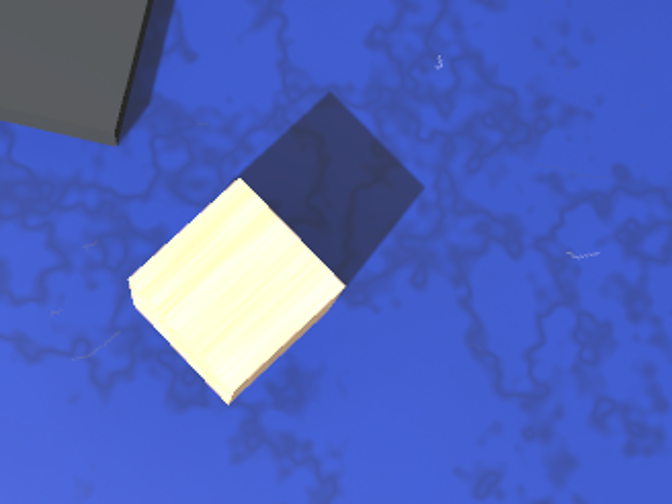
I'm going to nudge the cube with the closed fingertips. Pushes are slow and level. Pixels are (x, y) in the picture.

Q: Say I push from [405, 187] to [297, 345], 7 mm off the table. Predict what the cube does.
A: It slides, and turns clockwise by about 35° (seen from above).
